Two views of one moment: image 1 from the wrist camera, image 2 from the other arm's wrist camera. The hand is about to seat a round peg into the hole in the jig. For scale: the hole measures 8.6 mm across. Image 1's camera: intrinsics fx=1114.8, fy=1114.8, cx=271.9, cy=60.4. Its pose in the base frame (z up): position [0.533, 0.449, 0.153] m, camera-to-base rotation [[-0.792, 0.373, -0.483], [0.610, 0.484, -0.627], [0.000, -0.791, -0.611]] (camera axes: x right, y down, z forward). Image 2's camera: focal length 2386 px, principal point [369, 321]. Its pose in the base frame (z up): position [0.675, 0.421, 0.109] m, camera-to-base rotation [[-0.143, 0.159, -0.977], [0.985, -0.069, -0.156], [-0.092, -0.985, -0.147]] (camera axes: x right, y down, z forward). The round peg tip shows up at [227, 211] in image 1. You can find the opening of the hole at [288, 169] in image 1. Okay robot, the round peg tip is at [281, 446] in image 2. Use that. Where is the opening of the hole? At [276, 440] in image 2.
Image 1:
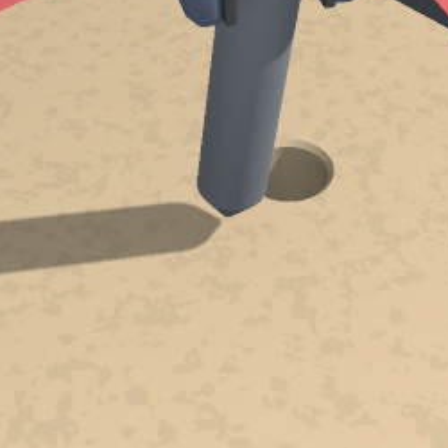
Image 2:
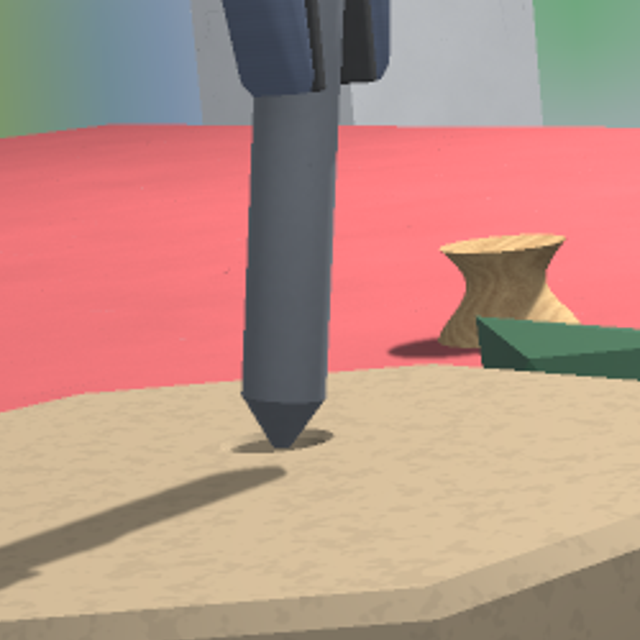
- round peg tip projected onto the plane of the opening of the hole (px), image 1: [227, 221]
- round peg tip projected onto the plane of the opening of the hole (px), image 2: [283, 463]
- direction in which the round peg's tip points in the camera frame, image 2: [-0.05, 0.99, 0.11]
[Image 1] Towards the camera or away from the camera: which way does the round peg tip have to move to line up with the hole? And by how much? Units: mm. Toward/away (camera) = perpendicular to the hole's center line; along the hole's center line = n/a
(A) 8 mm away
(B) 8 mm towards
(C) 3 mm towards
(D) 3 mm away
A
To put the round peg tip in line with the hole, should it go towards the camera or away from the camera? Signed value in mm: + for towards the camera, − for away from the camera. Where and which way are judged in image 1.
-8
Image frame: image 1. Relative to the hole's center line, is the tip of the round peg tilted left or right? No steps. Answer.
left
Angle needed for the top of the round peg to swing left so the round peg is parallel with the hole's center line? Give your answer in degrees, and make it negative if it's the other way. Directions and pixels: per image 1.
7.0
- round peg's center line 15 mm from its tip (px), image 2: [289, 263]
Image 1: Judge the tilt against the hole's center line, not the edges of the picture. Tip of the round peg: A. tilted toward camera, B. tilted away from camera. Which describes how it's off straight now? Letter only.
B
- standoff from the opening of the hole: 1 mm
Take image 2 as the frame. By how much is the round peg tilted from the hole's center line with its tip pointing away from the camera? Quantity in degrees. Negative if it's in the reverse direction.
-1.5
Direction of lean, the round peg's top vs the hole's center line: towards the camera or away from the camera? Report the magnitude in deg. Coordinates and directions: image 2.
1.5° away
